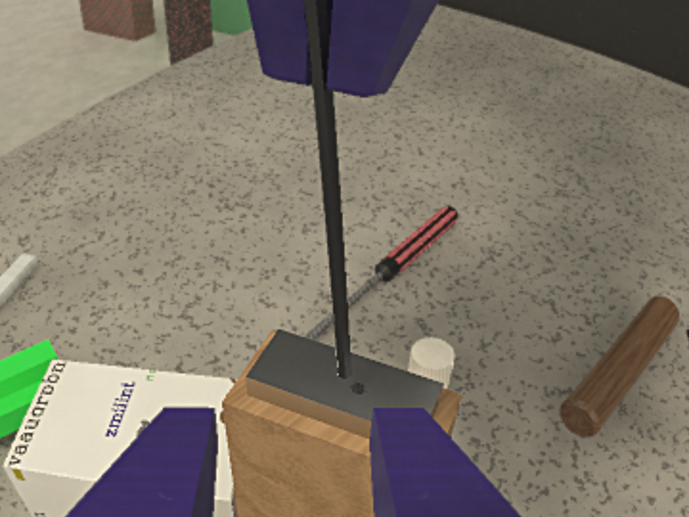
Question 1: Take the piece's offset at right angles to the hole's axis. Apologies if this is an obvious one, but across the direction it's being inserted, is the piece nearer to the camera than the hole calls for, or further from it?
nearer
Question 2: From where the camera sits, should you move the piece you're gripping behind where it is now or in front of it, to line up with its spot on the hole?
Behind
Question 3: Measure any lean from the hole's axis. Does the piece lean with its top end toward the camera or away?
toward
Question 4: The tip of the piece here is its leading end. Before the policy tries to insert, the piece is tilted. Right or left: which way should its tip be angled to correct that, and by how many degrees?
Left, 5 degrees
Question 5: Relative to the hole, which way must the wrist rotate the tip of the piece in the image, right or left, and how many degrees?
Left, 5 degrees
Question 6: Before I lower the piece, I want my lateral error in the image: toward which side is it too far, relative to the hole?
The left.
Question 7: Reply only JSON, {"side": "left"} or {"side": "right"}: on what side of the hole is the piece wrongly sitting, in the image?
{"side": "left"}
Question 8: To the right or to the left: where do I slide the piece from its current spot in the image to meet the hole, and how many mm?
To the right, 3.0 mm
